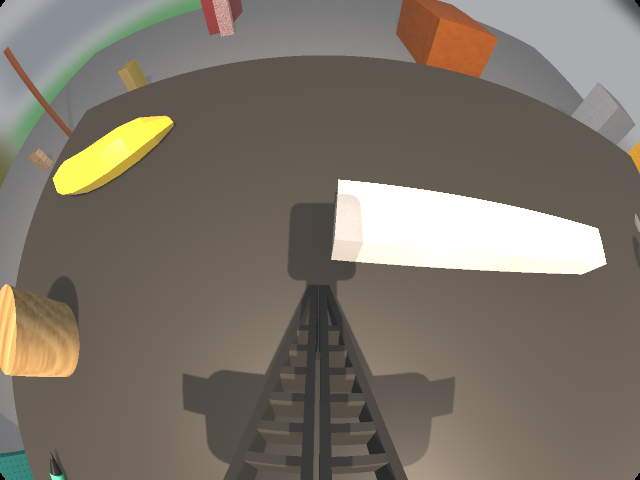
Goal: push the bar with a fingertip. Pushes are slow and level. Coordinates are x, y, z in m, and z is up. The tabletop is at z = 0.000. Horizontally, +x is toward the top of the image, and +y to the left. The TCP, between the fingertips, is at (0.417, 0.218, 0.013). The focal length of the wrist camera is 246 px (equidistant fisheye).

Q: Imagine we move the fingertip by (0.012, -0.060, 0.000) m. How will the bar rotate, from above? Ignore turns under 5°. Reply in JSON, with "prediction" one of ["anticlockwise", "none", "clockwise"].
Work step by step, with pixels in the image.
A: The push goes from (318, 288) to (443, 260).
In the image, it goes mostly right.
The center of mass is at (511, 240).
The push's line passes through the center of mass.
Pushing right, through the center of mass, slides it with almost no turn.
Answer: {"prediction": "none"}
